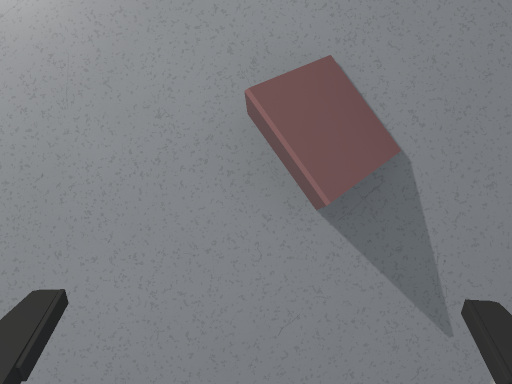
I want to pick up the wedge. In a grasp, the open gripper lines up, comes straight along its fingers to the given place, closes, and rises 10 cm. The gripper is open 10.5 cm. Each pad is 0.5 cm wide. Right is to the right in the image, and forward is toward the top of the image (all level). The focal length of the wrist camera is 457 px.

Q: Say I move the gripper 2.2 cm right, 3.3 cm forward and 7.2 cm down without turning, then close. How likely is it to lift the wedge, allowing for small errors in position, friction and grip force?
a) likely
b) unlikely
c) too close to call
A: b

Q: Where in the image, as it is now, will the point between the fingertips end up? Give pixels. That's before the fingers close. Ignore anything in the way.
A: (313, 196)

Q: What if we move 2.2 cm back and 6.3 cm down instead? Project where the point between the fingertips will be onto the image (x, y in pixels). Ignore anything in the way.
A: (263, 333)

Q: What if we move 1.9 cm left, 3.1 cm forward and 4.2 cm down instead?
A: (211, 197)
